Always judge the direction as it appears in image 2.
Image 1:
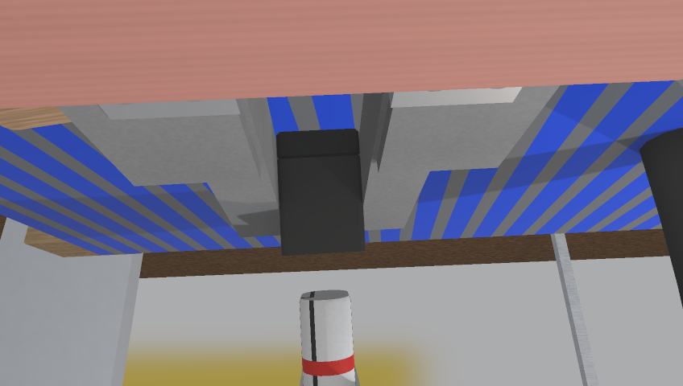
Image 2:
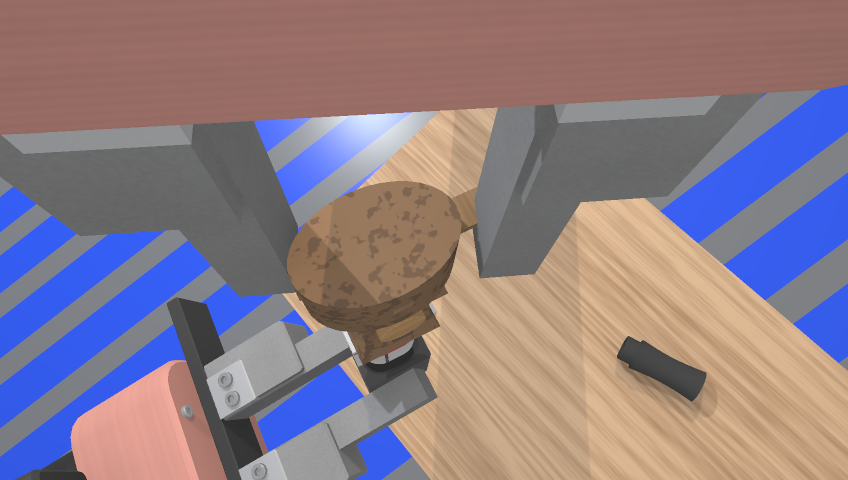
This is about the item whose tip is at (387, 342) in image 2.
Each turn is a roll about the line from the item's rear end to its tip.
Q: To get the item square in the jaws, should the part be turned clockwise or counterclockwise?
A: Clockwise
